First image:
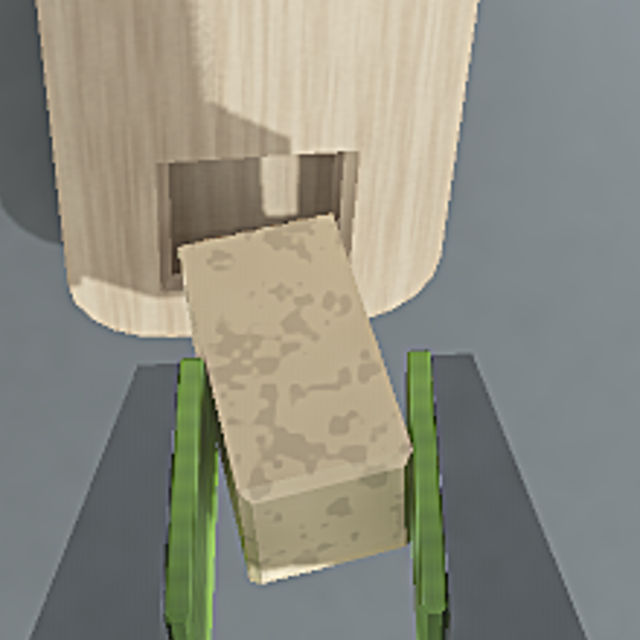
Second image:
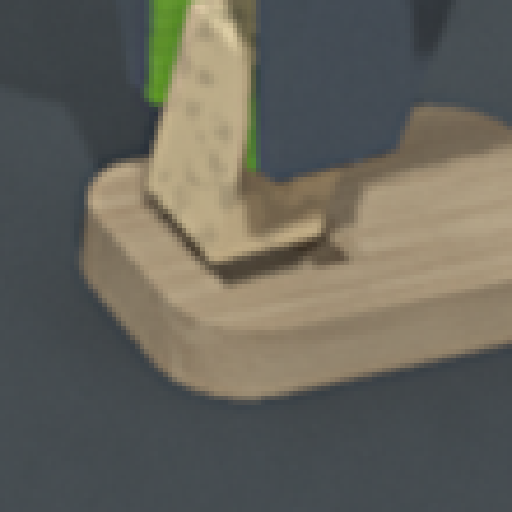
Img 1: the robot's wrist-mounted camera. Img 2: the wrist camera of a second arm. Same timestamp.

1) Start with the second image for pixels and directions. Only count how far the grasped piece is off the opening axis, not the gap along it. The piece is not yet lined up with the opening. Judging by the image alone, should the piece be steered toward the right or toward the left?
Toward the right
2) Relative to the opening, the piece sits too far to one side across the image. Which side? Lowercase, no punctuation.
left
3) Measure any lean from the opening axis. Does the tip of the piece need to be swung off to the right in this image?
Yes.
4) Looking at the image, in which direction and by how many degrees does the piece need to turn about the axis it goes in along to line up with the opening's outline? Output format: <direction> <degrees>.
clockwise 5
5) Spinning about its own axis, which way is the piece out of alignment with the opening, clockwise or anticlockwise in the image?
It's out anticlockwise.
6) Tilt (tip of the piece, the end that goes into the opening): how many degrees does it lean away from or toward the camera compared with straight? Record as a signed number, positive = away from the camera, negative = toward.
5°
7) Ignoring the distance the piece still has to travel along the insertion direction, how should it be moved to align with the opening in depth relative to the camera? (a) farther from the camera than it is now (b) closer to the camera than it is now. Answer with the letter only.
a
